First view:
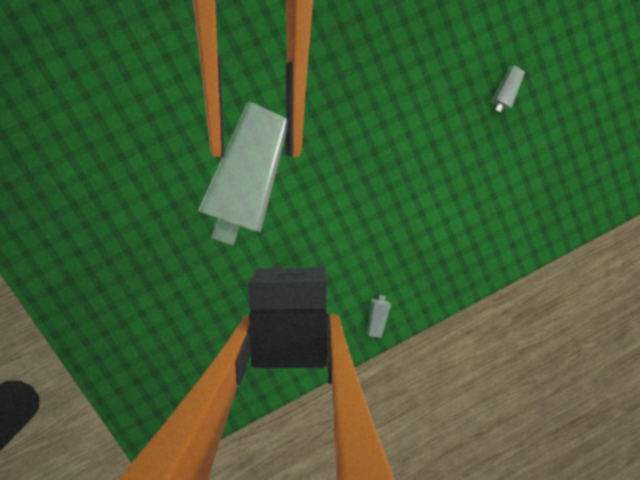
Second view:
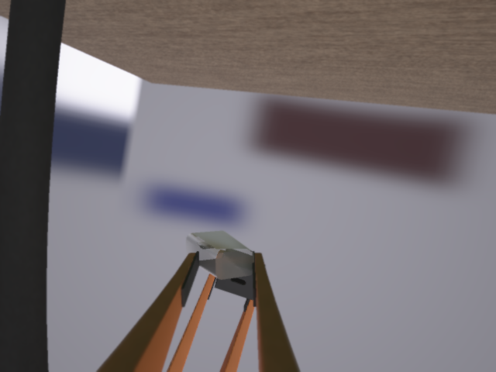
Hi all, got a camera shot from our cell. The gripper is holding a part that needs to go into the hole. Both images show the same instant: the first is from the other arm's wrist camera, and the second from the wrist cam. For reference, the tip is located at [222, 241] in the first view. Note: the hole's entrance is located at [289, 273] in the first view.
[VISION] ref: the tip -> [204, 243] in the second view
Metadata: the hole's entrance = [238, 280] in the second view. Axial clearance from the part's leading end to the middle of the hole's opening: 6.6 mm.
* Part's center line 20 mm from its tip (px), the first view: [244, 179]
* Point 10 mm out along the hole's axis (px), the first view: [288, 236]
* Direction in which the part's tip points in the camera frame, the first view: [-0.32, 0.95, -0.06]
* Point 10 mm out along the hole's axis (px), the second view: [237, 289]
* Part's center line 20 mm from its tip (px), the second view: [216, 251]
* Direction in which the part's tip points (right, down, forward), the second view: [-0.38, 0.00, 0.92]
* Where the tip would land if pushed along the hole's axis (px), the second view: [205, 239]
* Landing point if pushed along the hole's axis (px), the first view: [223, 262]
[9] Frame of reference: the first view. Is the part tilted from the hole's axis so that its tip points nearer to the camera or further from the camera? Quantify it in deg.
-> 9 degrees nearer
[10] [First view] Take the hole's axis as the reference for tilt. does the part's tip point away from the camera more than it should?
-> no
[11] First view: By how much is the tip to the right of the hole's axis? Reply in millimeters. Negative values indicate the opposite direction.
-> -18.5
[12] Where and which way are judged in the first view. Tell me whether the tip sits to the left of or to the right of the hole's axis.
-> Left
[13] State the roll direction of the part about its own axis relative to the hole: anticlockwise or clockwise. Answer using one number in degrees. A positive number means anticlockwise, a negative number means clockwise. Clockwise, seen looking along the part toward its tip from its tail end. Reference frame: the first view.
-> 19
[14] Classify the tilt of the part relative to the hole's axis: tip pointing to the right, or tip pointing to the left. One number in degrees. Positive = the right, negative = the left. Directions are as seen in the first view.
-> -21
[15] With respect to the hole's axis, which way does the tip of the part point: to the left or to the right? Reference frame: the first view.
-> Left
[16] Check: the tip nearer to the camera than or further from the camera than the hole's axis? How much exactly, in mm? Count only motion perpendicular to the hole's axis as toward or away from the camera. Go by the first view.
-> 17.7 mm further
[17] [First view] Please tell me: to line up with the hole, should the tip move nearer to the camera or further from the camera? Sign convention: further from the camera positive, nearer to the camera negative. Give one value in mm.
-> -17.7
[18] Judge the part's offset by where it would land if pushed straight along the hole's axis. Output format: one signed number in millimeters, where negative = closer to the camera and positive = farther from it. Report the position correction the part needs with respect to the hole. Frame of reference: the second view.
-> 16.3
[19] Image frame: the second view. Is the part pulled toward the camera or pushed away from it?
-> pulled
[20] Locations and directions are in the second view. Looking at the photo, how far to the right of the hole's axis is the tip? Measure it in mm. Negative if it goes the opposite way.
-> -19.8
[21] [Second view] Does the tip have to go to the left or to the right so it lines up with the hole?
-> Right
